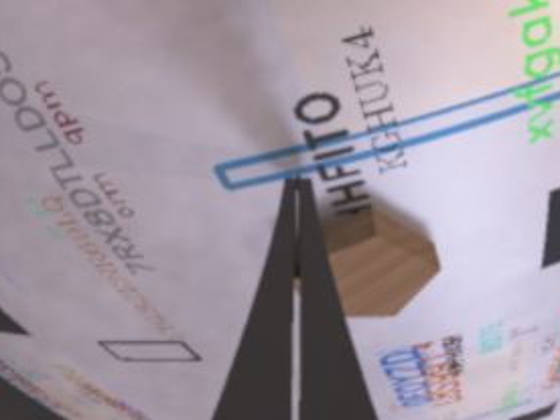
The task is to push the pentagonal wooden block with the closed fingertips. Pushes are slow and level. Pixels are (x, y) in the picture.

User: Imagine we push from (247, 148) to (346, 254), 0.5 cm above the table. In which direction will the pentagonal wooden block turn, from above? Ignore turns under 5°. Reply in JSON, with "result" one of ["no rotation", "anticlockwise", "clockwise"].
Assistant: {"result": "no rotation"}
